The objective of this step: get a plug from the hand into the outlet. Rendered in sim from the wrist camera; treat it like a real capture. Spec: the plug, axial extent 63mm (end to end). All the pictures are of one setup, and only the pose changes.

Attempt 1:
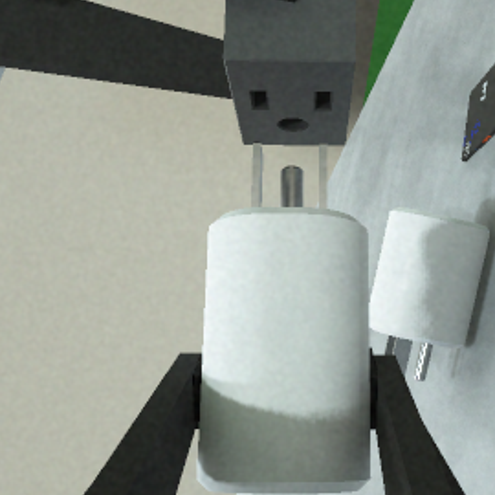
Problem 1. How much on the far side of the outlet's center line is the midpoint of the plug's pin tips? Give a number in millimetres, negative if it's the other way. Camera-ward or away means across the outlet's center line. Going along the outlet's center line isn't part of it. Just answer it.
0
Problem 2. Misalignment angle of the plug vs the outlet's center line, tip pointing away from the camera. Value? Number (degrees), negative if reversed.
0
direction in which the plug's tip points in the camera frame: [0.00, -0.97, 0.24]

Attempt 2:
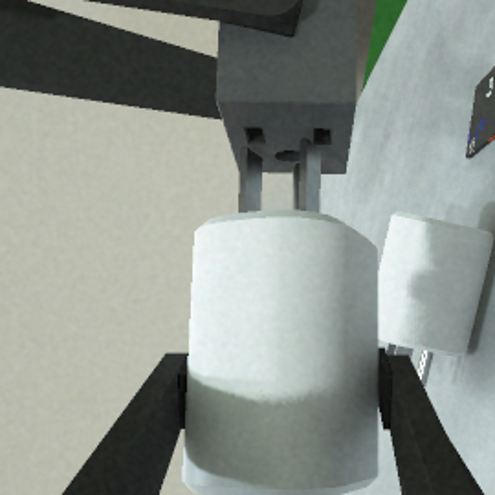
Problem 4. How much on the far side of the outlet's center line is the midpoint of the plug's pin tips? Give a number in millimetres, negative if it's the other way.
3
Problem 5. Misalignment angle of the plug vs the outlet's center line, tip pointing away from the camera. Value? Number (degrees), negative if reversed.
0
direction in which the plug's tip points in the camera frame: [0.01, -0.98, 0.20]
